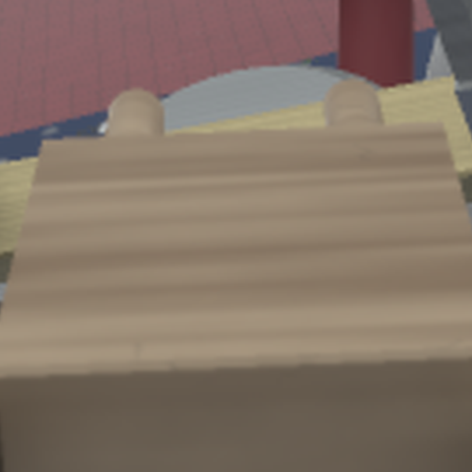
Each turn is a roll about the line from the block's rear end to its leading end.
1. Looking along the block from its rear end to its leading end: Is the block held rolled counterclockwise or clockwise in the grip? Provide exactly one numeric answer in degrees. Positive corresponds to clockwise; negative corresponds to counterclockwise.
-2
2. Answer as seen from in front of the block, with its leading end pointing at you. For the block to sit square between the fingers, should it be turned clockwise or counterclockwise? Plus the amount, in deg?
counterclockwise, 2 deg
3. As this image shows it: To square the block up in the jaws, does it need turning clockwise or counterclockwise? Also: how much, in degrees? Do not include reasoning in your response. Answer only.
clockwise, 2 deg
